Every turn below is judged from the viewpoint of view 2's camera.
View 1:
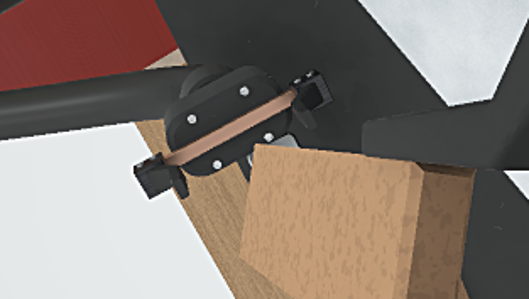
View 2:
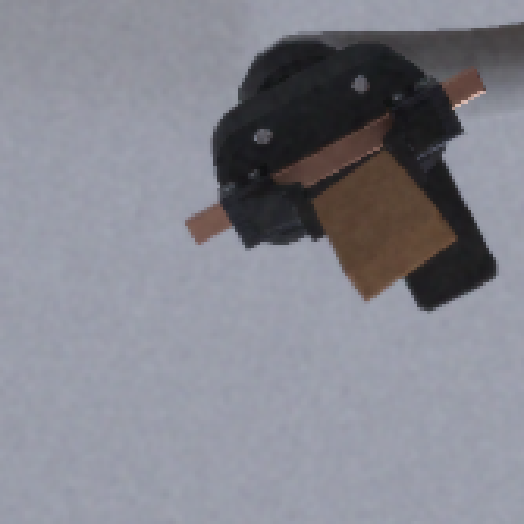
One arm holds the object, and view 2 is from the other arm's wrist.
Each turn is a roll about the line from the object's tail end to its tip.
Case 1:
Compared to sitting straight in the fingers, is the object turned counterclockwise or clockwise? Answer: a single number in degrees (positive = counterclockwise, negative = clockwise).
7

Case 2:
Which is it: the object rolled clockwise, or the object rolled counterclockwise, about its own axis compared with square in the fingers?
counterclockwise
